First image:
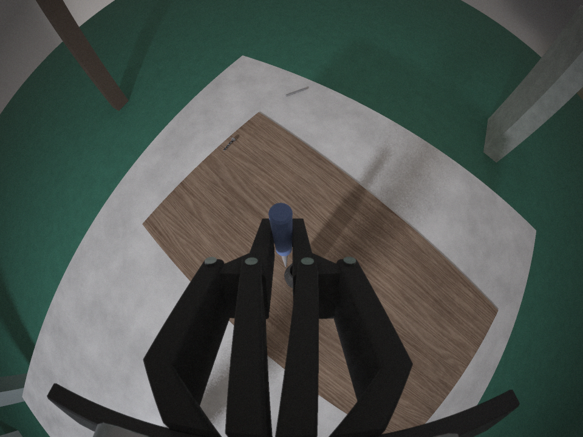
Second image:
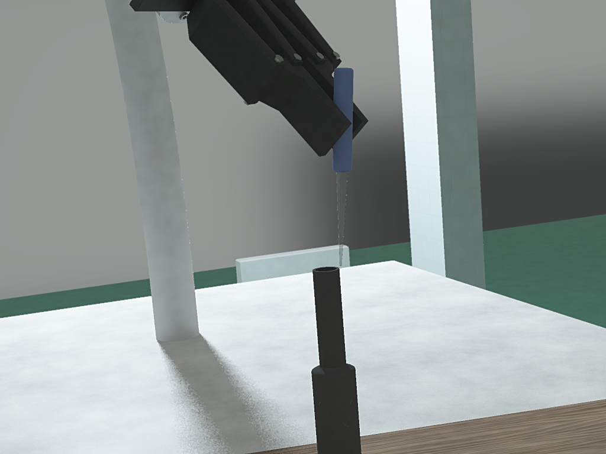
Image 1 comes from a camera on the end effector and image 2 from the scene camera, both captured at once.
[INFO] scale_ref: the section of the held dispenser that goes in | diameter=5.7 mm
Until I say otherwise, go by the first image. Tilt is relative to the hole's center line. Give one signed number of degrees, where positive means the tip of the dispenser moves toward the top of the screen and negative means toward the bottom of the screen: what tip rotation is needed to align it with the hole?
6
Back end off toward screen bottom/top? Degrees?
Toward screen top, 6°
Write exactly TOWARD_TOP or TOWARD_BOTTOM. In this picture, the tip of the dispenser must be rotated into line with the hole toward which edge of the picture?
TOWARD_TOP
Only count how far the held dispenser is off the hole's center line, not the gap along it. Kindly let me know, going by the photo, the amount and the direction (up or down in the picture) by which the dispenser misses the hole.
Up, 3.2 mm
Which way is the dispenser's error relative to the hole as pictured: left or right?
Left
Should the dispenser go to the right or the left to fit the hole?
It should go to the right.
